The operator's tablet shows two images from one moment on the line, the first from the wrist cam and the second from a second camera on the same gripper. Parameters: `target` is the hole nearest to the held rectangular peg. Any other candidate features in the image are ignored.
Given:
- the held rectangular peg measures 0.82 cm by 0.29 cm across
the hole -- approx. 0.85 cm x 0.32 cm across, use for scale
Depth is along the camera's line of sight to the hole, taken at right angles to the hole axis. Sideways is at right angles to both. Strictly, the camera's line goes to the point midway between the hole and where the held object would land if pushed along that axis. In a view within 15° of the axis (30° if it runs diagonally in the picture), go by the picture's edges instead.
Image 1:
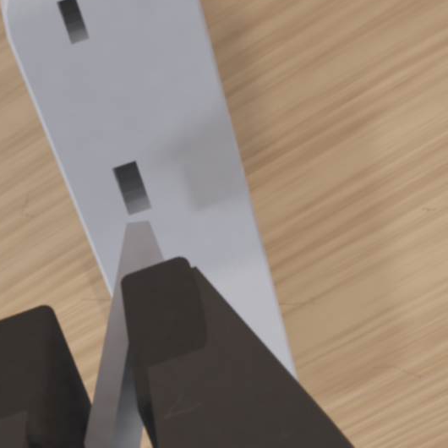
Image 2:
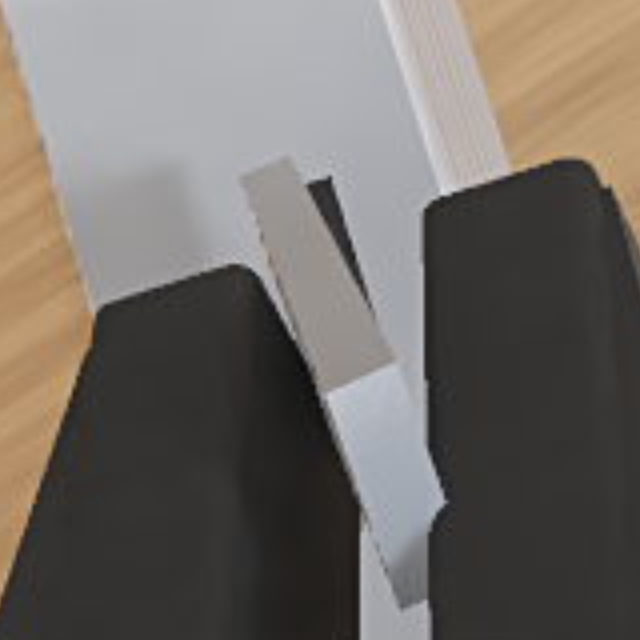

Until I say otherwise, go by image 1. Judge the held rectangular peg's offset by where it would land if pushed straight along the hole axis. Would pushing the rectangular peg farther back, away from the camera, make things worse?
Yes
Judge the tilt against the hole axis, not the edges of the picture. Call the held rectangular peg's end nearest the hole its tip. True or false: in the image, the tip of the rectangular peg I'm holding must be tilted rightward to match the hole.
False
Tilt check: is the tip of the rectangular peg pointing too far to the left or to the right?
right
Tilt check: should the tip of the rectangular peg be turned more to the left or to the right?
left
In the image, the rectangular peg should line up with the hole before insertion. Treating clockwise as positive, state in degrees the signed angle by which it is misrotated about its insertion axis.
-2°
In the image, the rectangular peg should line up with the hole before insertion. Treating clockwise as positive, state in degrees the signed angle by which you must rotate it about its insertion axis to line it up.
+2°
